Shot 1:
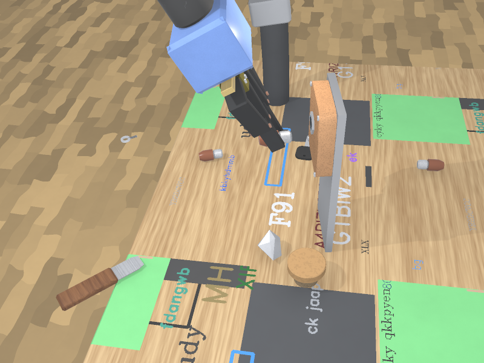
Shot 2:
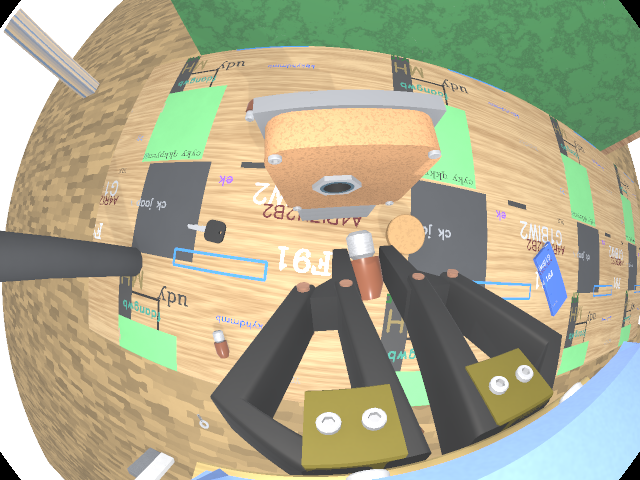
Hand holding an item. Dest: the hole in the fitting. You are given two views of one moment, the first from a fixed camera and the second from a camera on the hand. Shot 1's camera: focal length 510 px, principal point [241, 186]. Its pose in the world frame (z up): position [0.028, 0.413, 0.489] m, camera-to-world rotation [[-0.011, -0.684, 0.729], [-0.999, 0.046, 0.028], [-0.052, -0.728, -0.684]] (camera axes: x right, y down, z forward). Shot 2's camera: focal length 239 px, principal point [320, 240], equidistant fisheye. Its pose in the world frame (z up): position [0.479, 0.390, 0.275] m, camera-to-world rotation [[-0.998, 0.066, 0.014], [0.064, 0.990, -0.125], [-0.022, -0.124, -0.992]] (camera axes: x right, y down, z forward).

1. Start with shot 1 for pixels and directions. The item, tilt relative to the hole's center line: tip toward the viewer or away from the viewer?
Away
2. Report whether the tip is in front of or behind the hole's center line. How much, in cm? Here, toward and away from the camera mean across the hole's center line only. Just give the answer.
In front, 0.2 cm
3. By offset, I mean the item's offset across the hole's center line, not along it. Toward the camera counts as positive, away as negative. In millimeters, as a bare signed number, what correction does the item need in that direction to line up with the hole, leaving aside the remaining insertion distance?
-2
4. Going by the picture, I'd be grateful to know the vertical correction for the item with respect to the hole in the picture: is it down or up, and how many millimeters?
Up, 13 mm
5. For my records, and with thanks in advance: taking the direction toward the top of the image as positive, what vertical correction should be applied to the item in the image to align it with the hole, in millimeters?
+13 mm
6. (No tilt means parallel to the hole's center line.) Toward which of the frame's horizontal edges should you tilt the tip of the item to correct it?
Toward the bottom edge
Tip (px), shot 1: [291, 136]
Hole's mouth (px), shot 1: [310, 122]
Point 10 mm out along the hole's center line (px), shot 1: [301, 123]
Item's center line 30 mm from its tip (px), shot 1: [263, 139]
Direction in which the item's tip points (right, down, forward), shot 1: [0.99, -0.11, 0.06]
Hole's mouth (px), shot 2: [337, 188]
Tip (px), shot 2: [357, 232]
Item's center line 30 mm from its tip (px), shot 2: [368, 289]
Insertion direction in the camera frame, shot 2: [-0.06, -0.99, 0.12]
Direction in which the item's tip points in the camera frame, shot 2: [-0.17, -0.98, 0.14]
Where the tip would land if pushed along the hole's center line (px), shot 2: [354, 193]
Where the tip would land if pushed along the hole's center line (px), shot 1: [311, 135]
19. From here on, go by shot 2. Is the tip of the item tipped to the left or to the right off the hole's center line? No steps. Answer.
Left
